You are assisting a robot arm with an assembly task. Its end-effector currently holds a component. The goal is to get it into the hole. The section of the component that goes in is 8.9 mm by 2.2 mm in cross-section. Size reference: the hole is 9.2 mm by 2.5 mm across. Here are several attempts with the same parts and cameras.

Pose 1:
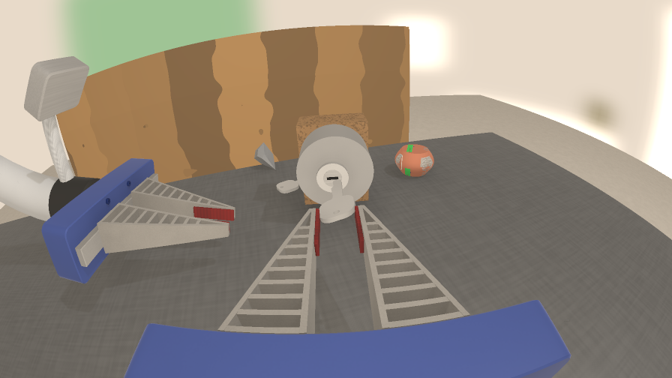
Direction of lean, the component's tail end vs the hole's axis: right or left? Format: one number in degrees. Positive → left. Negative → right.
0.3

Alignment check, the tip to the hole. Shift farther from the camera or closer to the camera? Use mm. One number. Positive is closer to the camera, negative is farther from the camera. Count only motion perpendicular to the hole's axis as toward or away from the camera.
-3

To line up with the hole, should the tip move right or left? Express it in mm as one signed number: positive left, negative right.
2

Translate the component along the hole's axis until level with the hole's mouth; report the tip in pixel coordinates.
[335, 174]

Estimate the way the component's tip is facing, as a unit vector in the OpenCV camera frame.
[-0.01, -0.43, 0.90]

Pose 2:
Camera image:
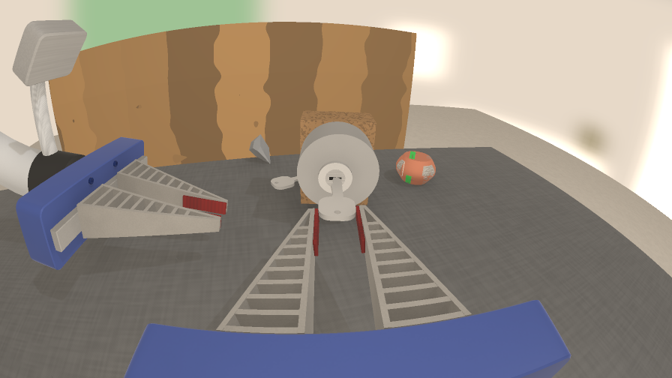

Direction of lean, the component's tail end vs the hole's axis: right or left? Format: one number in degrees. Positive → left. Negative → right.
0.2

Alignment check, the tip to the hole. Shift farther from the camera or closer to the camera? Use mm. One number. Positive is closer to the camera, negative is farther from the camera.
0

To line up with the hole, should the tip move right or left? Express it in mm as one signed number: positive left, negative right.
0

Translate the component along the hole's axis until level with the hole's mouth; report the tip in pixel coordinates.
[335, 178]

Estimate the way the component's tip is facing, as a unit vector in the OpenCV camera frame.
[-0.01, -0.48, 0.88]

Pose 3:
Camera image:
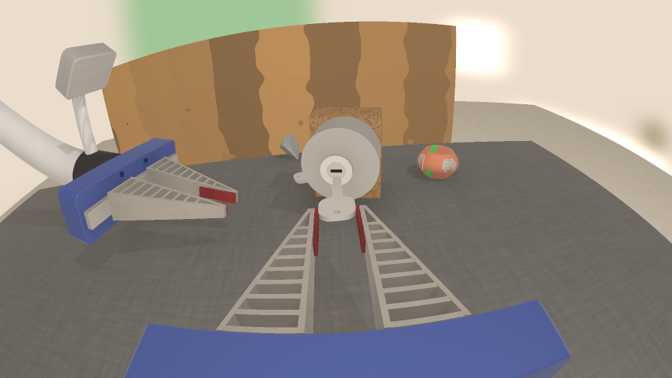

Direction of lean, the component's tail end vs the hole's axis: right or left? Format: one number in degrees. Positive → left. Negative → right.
-10.5

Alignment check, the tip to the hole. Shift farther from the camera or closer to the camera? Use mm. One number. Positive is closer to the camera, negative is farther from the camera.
1

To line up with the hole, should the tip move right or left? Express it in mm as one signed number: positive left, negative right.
1

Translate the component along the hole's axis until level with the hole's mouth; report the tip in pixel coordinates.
[337, 172]

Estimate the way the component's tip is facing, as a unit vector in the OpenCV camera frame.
[-0.02, -0.48, 0.88]

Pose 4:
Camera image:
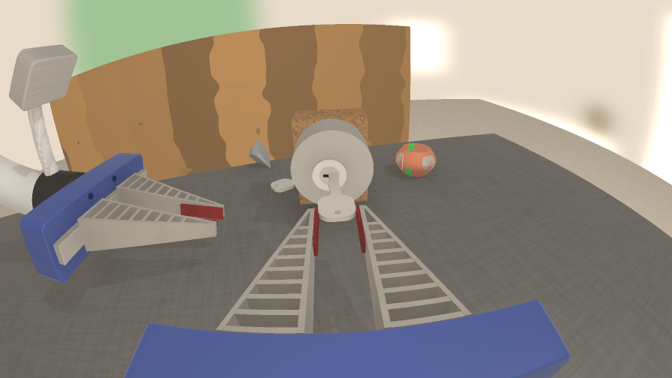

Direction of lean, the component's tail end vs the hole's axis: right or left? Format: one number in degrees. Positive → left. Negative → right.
-3.8

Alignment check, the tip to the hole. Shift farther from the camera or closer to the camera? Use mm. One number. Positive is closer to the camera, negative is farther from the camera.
-1

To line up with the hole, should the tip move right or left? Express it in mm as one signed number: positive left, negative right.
1

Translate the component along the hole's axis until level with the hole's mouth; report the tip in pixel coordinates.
[330, 174]

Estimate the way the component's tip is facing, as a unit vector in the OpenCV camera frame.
[-0.09, -0.55, 0.83]

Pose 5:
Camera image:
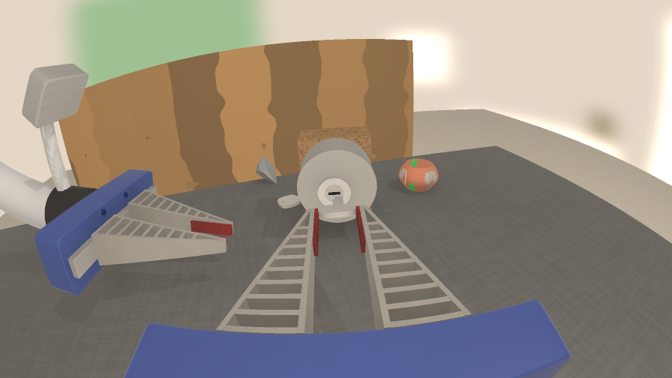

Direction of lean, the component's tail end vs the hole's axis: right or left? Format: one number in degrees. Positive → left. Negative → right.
0.6

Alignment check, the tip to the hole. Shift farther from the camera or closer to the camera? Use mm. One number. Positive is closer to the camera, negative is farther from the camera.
2

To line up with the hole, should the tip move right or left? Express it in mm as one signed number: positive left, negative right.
2

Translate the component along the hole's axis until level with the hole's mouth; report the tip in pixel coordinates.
[337, 196]

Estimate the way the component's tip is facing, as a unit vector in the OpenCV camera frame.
[0.02, -0.16, 0.99]

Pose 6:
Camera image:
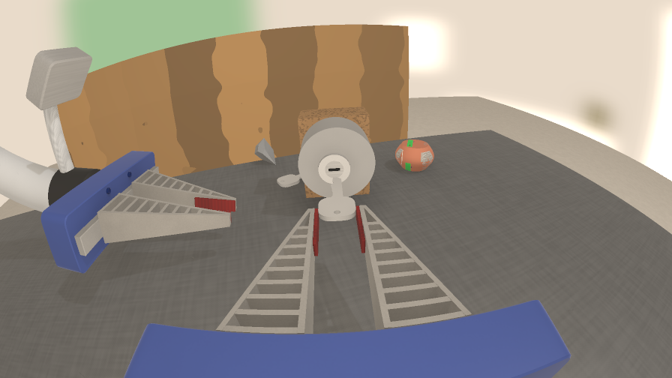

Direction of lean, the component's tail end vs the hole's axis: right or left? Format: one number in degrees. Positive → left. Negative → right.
0.4

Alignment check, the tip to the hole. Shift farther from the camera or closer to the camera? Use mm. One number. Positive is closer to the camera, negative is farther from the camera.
0

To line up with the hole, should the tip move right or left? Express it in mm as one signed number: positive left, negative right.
0

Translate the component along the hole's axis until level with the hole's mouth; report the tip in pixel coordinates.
[334, 169]

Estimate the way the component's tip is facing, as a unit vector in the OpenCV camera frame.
[-0.02, -0.48, 0.88]

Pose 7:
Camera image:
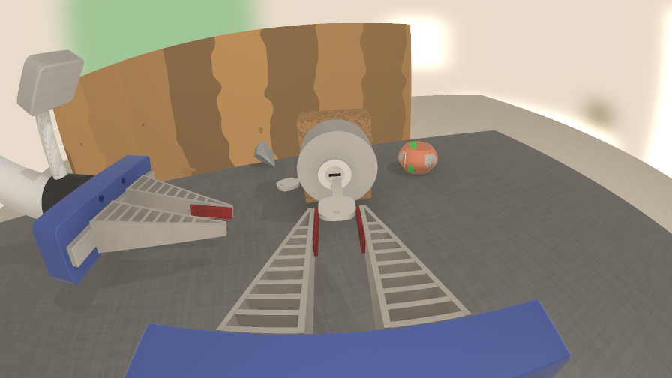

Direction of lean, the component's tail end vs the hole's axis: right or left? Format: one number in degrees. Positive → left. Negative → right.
0.0

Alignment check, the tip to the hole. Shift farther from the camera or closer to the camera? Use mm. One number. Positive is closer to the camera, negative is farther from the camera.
0

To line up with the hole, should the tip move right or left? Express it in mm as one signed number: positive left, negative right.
0

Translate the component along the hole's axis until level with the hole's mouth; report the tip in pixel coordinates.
[334, 175]

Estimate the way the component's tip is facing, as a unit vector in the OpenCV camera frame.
[-0.02, -0.48, 0.88]

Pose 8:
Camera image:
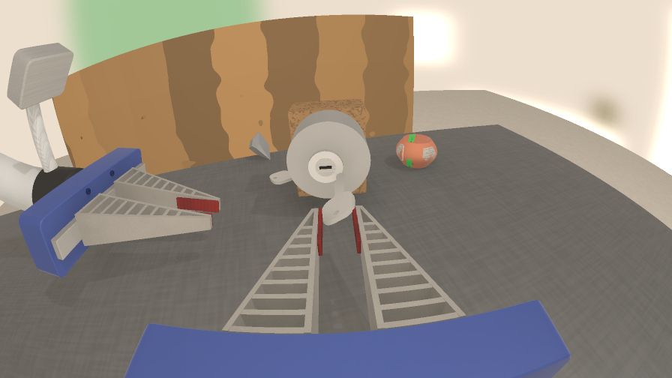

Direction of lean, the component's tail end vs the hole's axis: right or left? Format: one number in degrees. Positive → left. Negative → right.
2.3

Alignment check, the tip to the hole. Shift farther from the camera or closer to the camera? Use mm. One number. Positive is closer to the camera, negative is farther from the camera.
6

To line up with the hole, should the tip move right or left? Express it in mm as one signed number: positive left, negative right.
10

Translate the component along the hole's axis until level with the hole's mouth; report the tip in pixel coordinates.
[339, 174]

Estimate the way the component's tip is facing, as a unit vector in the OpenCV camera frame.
[0.04, -0.54, 0.84]
